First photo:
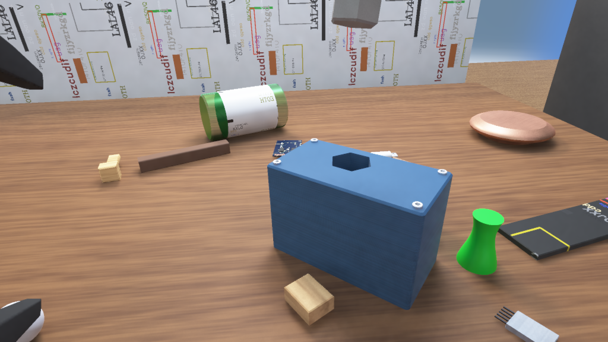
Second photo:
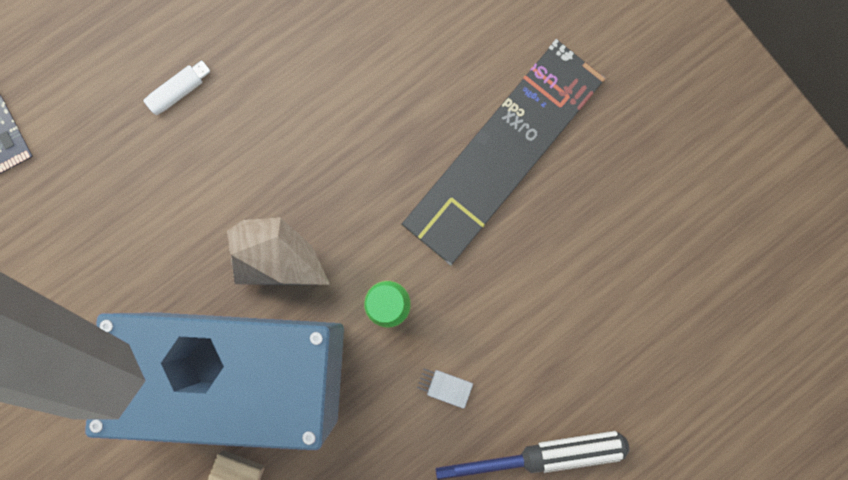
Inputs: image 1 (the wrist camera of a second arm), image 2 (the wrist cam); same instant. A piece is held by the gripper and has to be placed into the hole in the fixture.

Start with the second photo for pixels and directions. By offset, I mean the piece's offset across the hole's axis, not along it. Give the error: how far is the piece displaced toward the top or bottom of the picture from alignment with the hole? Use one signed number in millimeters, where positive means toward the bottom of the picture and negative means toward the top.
-1.9 mm
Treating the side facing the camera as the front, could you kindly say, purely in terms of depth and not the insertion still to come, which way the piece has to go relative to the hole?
Toward the front
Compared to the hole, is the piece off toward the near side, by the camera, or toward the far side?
Toward the far side, 2.4 mm.
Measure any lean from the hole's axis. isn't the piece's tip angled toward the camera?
no
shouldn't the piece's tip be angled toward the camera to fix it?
yes
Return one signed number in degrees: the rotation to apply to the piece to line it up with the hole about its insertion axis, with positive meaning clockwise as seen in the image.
4
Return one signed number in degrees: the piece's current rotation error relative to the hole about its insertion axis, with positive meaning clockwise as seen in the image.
-4
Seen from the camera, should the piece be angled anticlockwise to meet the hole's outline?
No
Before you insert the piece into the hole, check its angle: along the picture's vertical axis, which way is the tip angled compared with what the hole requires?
Down
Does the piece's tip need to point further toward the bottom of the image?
No
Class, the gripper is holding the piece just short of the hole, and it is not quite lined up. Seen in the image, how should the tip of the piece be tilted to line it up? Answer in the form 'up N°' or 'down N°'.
up 14°
